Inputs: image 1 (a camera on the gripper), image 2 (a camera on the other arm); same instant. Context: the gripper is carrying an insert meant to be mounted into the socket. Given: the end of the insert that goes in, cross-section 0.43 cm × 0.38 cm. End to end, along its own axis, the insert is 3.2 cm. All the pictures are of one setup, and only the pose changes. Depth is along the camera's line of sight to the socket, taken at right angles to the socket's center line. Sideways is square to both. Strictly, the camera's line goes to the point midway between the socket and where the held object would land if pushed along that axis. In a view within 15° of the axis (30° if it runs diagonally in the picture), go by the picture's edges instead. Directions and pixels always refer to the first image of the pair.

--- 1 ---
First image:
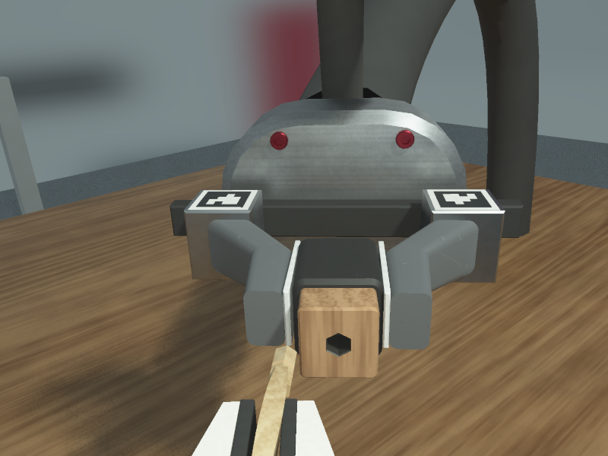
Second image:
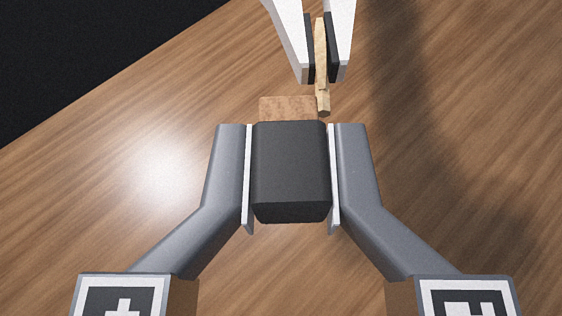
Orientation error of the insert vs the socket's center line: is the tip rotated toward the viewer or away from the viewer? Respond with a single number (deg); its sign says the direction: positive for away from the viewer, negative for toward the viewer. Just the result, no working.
0
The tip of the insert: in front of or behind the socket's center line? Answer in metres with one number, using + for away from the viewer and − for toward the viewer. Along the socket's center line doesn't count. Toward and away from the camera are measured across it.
0.003
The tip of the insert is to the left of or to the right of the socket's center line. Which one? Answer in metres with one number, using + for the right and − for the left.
-0.009
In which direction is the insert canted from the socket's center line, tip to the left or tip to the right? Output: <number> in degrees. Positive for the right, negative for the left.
3

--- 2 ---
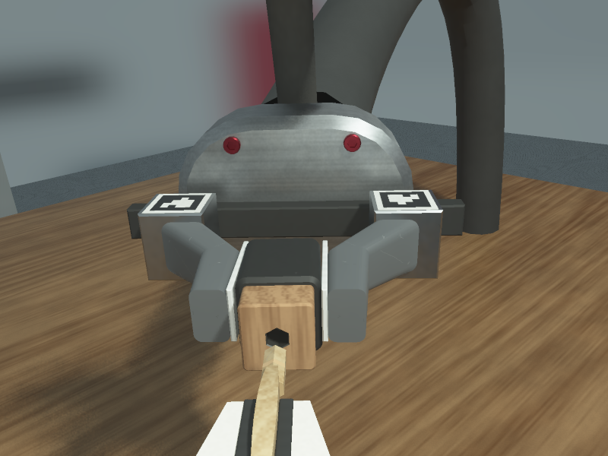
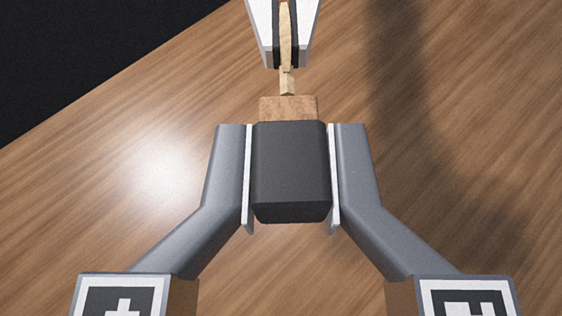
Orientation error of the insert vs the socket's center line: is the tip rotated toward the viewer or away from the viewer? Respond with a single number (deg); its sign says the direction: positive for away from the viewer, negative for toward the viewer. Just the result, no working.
0
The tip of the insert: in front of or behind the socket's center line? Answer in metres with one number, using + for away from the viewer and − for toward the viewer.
0.000
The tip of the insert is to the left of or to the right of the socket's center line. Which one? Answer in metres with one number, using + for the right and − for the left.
0.000
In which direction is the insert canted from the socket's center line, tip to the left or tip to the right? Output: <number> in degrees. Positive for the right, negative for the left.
0

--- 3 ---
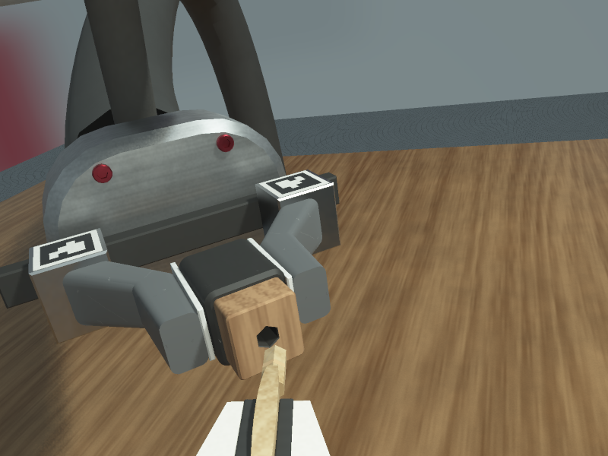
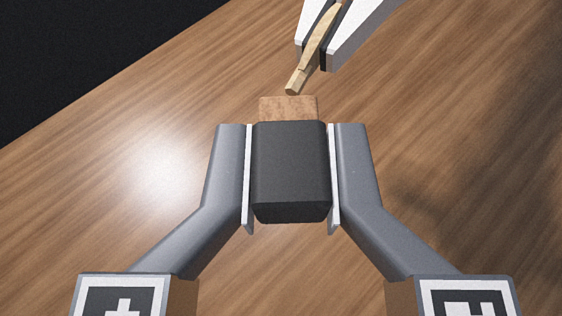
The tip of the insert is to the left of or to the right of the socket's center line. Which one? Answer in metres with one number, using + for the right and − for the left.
-0.001
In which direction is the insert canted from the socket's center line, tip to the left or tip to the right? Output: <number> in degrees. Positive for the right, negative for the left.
25

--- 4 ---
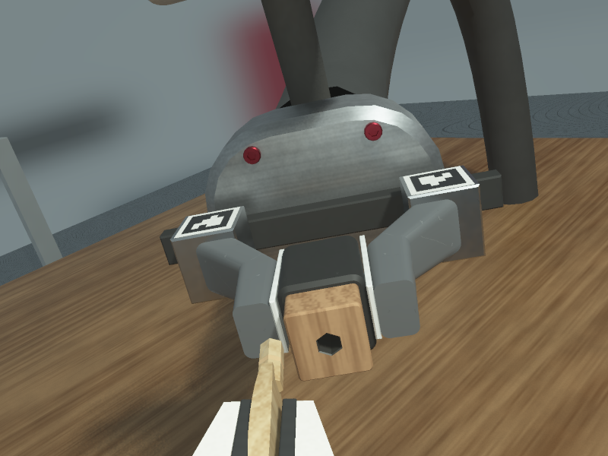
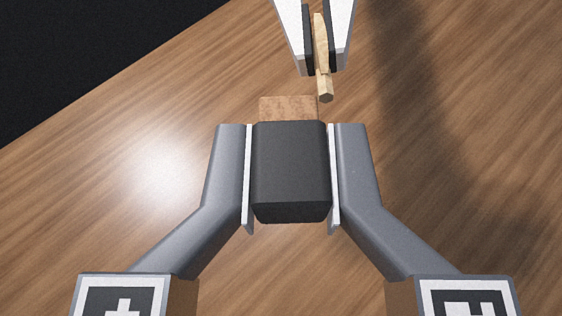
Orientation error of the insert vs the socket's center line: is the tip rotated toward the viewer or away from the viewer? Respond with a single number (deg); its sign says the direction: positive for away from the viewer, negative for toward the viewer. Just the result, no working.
-8
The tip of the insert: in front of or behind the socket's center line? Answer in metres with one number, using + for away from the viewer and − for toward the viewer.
0.000
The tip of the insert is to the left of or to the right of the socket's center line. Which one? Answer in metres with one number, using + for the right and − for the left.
-0.010
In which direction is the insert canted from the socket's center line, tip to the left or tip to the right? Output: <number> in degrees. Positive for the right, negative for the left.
-2

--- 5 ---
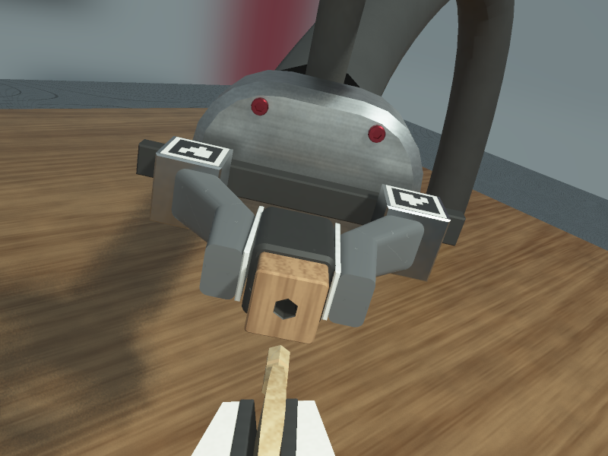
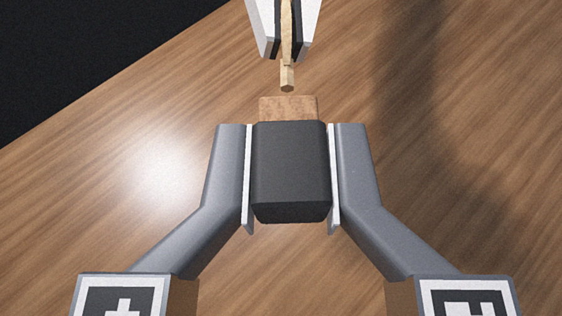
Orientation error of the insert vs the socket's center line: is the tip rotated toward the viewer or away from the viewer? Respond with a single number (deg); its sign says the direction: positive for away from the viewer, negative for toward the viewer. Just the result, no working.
3
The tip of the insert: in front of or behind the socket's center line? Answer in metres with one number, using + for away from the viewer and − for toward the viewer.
0.003
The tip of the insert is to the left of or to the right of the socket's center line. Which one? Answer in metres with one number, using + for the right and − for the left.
0.000
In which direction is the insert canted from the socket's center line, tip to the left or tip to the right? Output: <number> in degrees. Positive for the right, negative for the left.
1

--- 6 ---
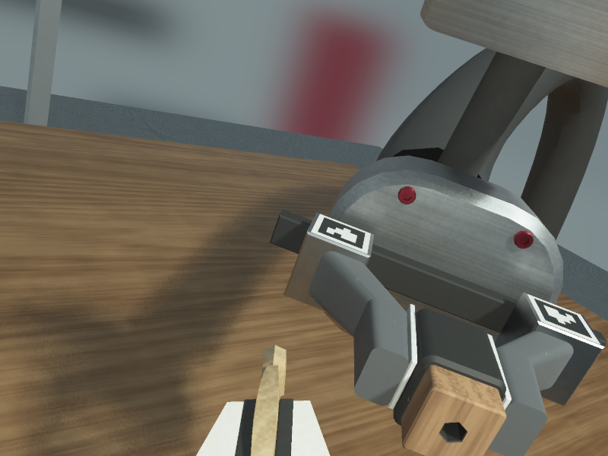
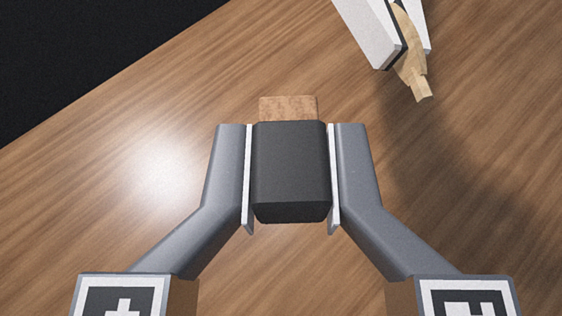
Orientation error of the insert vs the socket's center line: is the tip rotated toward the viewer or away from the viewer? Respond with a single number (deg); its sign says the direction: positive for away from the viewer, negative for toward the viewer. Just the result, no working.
-3
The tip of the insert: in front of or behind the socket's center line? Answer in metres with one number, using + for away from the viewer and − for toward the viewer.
-0.013
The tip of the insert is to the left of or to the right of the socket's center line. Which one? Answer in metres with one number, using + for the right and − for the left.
-0.032
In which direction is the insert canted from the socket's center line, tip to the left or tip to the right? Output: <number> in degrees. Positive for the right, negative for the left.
-8
